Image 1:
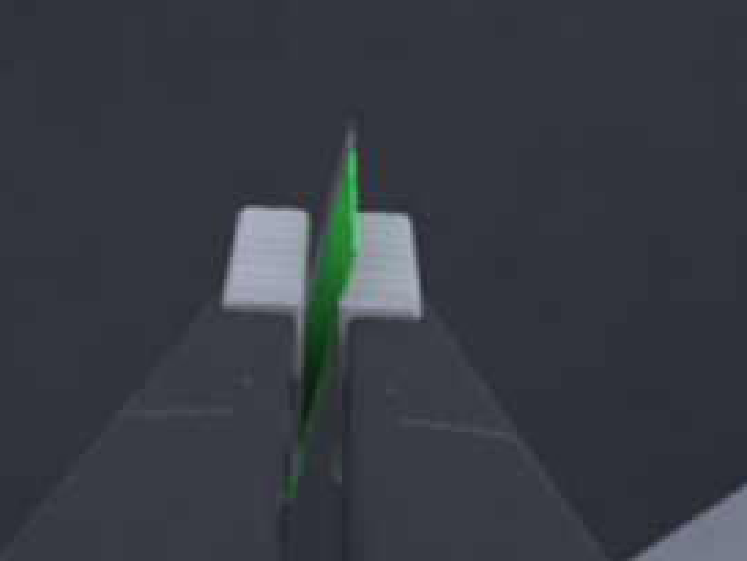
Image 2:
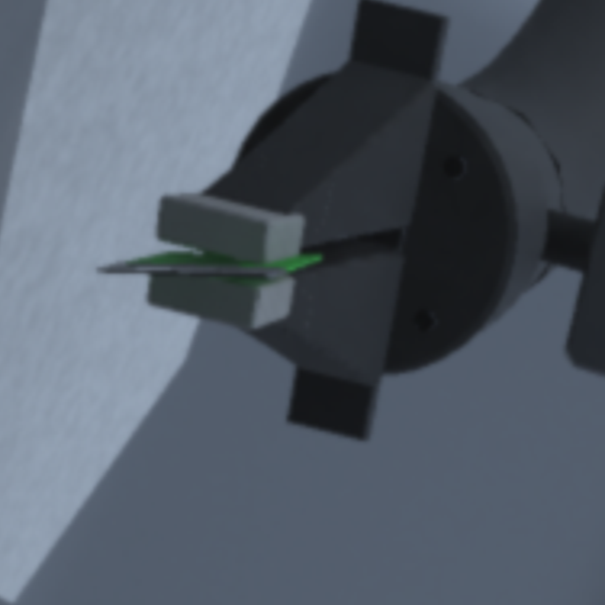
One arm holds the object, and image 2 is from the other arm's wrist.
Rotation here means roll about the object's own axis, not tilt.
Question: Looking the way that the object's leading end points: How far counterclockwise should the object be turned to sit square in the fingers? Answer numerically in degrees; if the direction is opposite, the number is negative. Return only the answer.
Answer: 11

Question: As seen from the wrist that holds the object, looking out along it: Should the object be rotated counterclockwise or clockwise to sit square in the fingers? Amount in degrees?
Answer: Counterclockwise, 11°

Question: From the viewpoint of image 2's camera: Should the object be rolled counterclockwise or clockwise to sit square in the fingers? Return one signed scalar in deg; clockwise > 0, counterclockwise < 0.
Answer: 11
